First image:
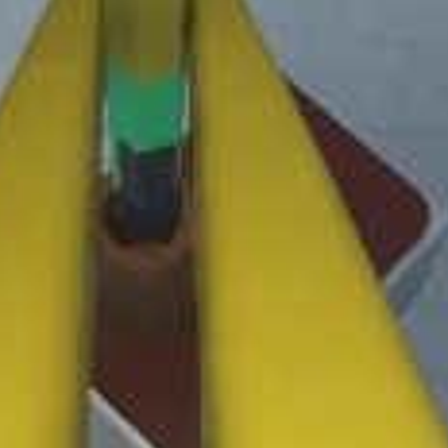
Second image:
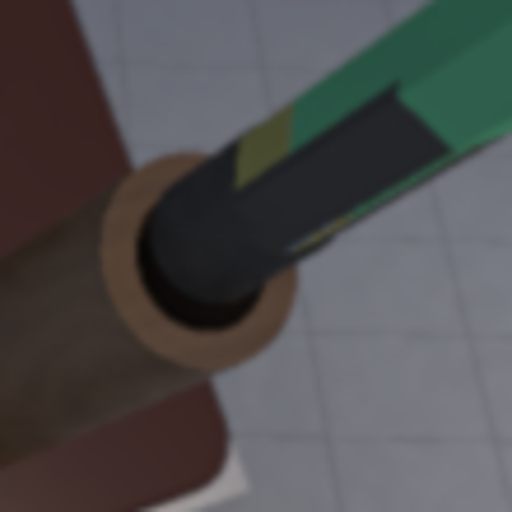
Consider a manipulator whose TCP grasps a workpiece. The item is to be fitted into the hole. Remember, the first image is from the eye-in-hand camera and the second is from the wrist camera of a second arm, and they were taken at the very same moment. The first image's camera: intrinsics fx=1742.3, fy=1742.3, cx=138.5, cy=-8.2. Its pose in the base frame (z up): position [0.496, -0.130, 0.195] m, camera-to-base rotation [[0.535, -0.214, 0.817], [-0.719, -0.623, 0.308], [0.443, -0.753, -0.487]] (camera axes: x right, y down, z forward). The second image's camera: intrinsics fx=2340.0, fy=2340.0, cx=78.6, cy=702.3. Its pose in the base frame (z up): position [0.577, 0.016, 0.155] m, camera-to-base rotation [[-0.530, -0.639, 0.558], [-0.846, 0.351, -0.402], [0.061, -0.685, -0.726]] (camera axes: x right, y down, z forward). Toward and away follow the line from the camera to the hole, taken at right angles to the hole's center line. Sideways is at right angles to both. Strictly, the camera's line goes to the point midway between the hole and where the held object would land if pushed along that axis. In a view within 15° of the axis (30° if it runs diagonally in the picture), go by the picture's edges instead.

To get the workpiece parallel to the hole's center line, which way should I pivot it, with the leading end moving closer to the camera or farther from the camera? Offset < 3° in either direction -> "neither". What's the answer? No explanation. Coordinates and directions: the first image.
neither
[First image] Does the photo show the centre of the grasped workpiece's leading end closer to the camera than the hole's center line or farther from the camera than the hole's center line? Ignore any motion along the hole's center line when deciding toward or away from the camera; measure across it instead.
farther
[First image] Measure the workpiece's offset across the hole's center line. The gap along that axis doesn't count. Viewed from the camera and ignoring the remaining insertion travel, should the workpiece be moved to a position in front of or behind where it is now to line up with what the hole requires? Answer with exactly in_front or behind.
in_front
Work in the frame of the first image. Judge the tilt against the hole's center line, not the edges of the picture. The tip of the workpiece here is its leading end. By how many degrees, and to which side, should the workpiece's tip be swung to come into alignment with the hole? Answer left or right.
2 degrees, right
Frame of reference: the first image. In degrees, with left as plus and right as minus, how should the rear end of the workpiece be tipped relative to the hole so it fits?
+2°
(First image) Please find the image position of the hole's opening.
(141, 215)
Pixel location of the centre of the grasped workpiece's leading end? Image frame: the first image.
(146, 206)
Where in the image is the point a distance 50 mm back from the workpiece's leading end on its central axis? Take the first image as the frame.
(147, 68)
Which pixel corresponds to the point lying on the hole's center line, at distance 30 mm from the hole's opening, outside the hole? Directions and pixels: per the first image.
(133, 145)
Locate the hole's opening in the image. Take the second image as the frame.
(201, 260)
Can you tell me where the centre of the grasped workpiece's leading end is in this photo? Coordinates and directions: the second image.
(204, 242)
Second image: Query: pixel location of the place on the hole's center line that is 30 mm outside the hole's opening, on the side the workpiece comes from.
(416, 143)
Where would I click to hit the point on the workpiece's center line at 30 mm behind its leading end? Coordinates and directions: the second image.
(419, 102)
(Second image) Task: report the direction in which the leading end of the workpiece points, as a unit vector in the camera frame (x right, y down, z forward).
[-0.40, 0.11, 0.91]
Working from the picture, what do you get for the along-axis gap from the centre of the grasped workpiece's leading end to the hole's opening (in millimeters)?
1 mm
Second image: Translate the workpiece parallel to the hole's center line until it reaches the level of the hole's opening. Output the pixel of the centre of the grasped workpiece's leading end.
(195, 247)
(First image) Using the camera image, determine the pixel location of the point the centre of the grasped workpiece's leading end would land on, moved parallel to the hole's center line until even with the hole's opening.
(146, 209)
